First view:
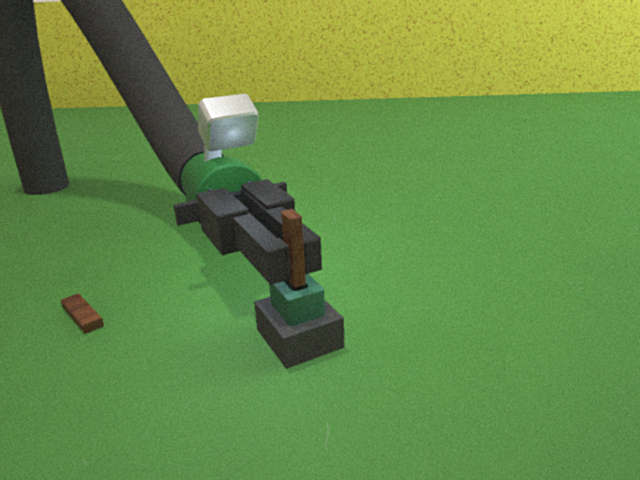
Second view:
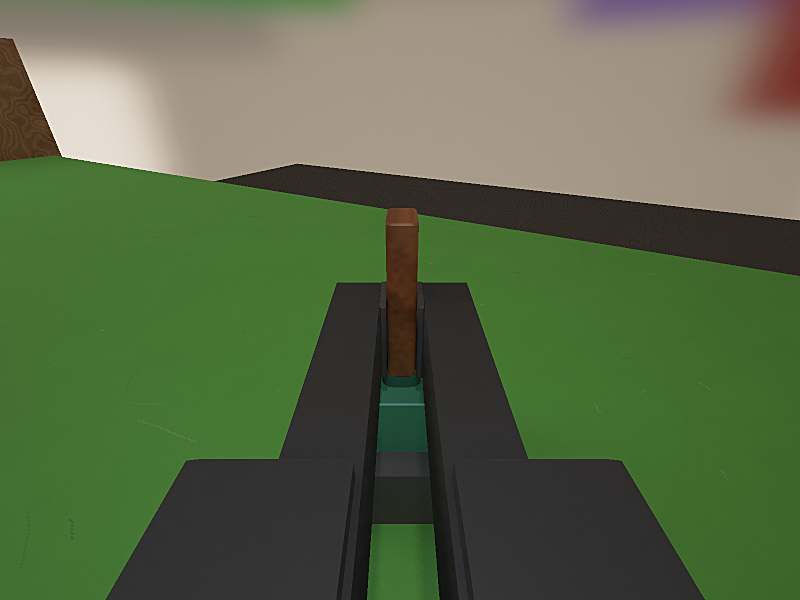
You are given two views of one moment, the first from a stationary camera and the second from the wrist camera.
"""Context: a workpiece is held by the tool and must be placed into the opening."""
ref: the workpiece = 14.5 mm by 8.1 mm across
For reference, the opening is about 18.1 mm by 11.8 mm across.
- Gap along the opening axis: 2 mm
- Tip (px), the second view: [401, 362]
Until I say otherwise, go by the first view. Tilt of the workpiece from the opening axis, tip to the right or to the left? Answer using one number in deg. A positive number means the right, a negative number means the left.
0.0
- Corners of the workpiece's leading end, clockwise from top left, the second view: [390, 349], [412, 349], [413, 376], [389, 376]
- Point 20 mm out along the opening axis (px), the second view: [401, 313]
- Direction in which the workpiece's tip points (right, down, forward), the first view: [0.04, 0.90, 0.44]
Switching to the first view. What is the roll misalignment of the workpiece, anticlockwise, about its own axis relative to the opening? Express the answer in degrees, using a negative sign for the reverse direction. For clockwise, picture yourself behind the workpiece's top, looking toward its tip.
0.0
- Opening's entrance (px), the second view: [401, 367]
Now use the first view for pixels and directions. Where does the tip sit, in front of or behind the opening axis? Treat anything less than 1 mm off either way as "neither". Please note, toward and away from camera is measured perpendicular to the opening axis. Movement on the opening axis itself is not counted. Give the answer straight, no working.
neither
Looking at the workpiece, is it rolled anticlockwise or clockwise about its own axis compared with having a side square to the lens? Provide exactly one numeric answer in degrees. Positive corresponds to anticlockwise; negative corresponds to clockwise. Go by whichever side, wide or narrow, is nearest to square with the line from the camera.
23.6
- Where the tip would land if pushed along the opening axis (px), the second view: [401, 366]
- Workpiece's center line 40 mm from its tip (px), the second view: [401, 242]
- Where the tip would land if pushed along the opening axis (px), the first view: [296, 283]
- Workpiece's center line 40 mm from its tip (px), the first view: [292, 224]
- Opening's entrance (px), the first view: [295, 283]
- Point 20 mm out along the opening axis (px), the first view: [294, 255]
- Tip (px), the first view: [295, 281]
